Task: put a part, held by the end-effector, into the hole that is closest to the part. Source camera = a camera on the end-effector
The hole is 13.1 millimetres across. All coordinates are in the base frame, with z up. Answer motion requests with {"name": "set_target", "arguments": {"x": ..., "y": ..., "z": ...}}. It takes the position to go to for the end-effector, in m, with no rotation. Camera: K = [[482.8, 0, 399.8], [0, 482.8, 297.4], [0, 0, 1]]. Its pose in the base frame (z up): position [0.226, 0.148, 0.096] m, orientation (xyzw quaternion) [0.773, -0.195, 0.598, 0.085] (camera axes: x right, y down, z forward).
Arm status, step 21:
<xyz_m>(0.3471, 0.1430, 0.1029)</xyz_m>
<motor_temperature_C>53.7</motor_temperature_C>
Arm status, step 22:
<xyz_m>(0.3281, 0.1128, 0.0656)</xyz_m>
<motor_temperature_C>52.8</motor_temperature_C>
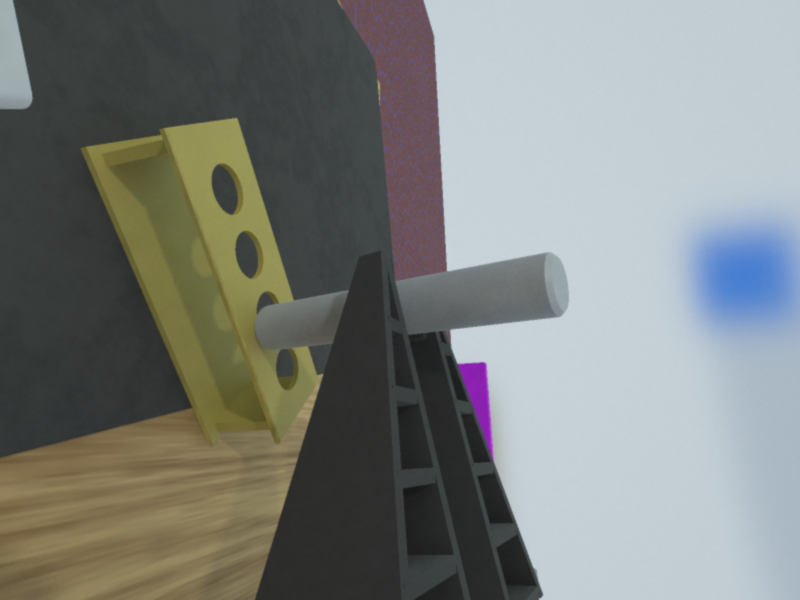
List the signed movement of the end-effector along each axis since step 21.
(-0.0190, -0.0302, -0.0373)
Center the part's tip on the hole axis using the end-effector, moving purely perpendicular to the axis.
{"name": "set_target", "arguments": {"x": 0.3324, "y": 0.1151, "z": 0.0656}}
